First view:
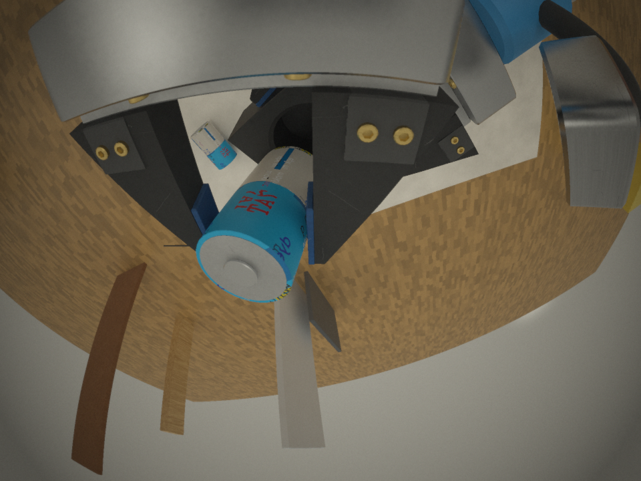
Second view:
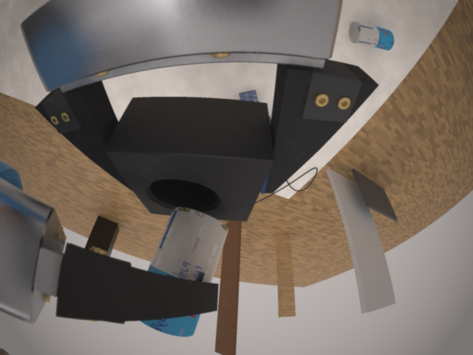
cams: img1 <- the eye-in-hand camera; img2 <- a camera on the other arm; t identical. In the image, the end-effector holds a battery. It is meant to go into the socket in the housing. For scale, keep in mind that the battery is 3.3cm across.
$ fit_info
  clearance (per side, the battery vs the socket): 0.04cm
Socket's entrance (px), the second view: (182, 198)
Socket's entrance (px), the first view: (310, 140)
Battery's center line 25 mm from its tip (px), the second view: (184, 262)
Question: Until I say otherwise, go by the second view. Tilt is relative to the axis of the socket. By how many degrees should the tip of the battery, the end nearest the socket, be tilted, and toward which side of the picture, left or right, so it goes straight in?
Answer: 15° to the left
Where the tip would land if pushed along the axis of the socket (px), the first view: (292, 171)
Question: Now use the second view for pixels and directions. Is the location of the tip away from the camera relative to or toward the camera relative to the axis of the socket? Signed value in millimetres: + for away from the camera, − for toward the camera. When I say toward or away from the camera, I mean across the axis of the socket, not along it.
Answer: 17.0
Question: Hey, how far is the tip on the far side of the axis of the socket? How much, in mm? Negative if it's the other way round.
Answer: 17.0
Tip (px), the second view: (200, 220)
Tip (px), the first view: (291, 177)
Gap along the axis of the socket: 4.6 mm
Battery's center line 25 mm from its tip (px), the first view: (275, 206)
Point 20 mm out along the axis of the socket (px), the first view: (307, 167)
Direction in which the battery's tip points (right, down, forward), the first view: [0.18, -0.66, 0.73]
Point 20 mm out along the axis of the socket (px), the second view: (176, 238)
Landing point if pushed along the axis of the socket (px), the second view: (201, 213)
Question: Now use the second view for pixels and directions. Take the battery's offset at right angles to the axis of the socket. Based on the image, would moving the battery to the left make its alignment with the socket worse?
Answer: No
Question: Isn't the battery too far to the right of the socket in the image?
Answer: Yes
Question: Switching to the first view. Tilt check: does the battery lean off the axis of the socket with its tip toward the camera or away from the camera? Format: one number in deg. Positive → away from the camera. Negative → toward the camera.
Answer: 10
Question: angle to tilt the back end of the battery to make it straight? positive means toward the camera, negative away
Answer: -10°
